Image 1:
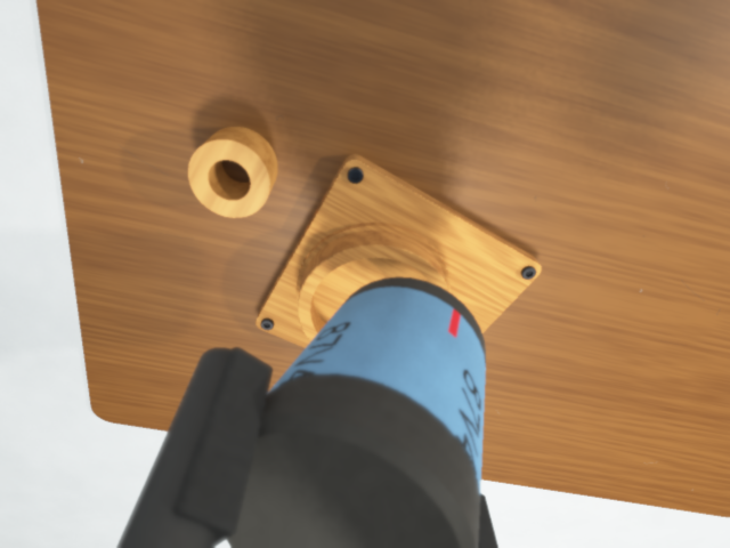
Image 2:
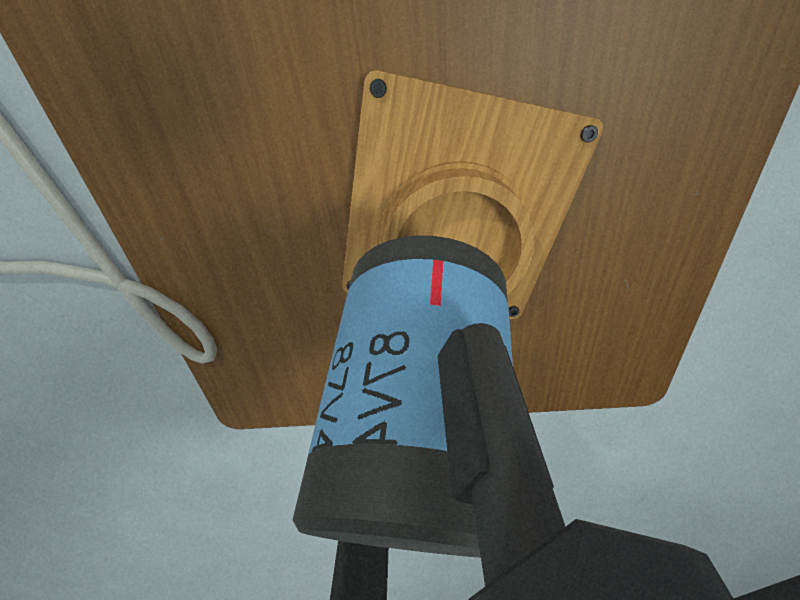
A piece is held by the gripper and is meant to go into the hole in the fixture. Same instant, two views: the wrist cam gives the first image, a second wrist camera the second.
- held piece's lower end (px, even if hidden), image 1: [406, 347]
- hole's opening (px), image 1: [374, 312]
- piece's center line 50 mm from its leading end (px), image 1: [365, 449]
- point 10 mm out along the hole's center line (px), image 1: [374, 328]
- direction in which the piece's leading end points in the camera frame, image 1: [0.29, -0.34, 0.89]
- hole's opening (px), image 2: [457, 253]
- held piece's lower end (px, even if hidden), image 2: [428, 286]
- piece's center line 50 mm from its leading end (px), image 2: [415, 435]
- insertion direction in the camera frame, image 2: [0.00, -0.55, 0.84]
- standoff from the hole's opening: 34.9 mm
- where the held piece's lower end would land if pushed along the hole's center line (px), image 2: [424, 243]
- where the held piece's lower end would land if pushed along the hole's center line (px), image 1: [397, 289]
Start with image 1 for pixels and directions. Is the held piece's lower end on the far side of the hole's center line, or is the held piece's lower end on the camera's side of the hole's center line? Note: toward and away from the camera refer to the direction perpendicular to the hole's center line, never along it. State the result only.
camera's side
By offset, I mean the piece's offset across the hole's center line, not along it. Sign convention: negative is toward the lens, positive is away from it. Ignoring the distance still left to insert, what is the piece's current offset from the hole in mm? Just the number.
-11.1
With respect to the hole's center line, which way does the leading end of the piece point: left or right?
right
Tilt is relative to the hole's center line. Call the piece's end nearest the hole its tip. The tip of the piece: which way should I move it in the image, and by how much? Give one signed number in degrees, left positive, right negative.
15.5°
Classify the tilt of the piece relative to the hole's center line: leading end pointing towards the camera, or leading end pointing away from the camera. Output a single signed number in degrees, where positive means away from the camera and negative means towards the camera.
14.5
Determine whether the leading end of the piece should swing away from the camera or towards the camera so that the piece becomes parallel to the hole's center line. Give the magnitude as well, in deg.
towards, 14.5 deg
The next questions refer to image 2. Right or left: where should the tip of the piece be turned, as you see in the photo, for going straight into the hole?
left
